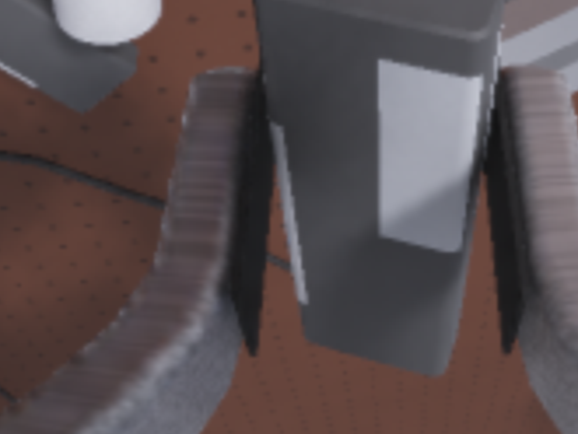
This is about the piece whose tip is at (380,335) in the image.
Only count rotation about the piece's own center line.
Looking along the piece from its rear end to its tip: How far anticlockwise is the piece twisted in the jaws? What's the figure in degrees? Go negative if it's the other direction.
-18
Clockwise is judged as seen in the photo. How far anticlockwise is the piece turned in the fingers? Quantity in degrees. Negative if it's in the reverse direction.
-18
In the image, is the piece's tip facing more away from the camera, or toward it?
away
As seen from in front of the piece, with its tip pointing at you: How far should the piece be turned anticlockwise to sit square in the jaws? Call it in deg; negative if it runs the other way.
-18
